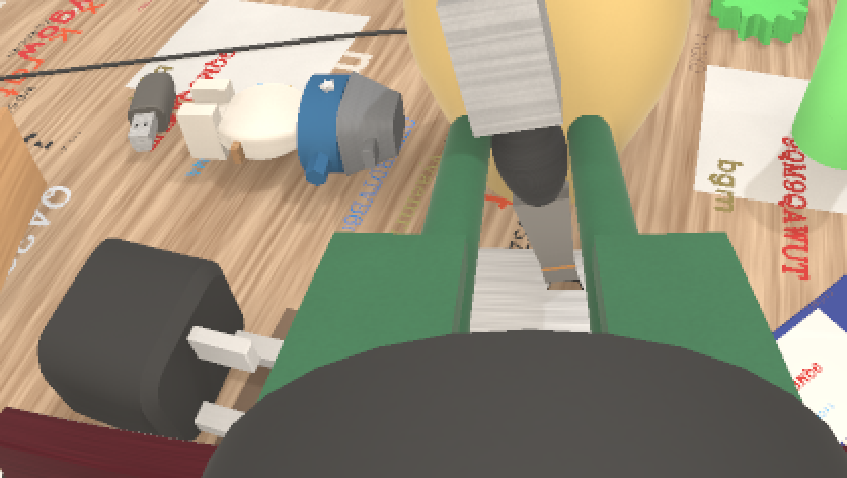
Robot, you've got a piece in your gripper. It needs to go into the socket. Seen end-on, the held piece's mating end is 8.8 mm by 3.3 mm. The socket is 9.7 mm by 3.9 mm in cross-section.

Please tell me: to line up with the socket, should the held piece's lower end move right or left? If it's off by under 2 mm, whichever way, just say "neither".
neither

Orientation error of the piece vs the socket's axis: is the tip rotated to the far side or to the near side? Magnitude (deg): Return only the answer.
Near side, 3 degrees

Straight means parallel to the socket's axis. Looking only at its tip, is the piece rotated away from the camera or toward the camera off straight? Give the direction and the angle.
Toward the camera, 3°

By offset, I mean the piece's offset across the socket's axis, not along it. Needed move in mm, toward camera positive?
1.3 mm

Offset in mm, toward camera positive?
-1.3 mm

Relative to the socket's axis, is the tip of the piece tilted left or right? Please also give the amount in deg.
Right, 11 degrees

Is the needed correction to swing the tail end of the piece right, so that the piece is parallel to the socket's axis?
Yes
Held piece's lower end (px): [561, 276]
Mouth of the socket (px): [565, 283]
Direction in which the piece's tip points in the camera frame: [0.19, 0.80, 0.56]
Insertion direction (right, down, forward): [0.00, 0.78, 0.62]
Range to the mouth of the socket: 19.9 cm
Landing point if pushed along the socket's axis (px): [561, 279]
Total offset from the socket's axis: 1.7 mm
